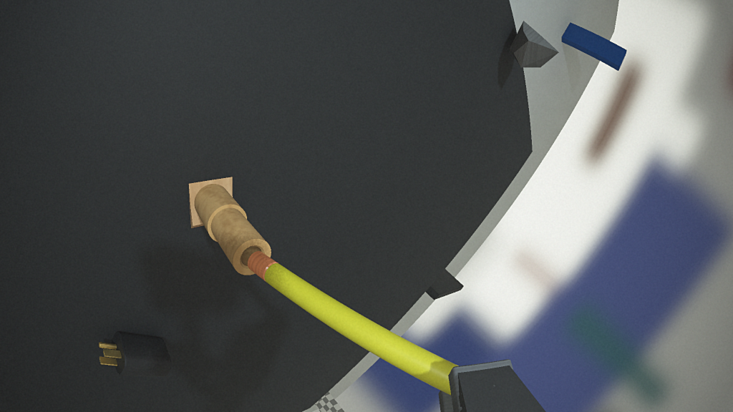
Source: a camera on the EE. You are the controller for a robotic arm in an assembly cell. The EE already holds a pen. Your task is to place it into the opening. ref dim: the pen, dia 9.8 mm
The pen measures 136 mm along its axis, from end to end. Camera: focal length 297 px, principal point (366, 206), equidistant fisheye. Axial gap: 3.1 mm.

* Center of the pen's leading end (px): (254, 259)
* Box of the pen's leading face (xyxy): [248, 252, 261, 267]
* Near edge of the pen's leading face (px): (251, 255)
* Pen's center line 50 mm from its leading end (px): (337, 316)
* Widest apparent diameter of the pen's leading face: 17 px
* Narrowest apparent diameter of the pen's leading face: 12 px
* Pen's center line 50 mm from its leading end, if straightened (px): (317, 333)
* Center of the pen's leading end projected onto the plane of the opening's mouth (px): (252, 256)
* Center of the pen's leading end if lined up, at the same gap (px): (255, 261)
